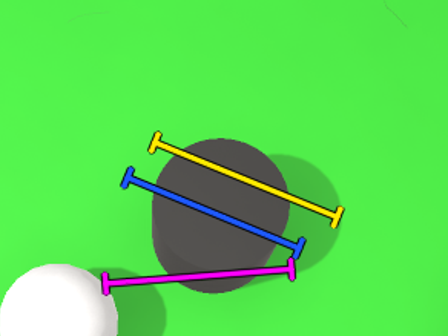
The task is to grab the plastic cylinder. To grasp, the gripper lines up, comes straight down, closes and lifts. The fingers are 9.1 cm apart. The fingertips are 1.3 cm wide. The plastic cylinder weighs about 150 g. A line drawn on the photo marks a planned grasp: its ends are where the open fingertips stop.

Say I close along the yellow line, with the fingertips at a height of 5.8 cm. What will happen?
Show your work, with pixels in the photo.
Open fingertips: (154, 142) and (337, 217)
Way in: clear.
Between the pads: nothing. They close 0.7 cm short of it.
Answer: The fingers miss it, and close on air.
